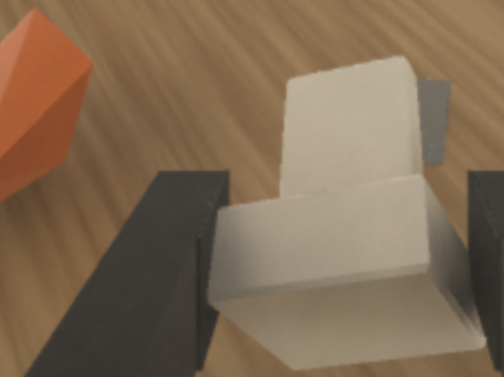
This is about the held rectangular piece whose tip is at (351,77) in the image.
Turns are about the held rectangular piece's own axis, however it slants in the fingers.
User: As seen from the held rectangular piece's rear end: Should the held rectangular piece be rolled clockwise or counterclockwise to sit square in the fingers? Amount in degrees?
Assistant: Clockwise, 20 degrees
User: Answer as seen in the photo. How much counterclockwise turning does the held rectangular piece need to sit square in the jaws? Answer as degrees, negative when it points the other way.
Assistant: -20
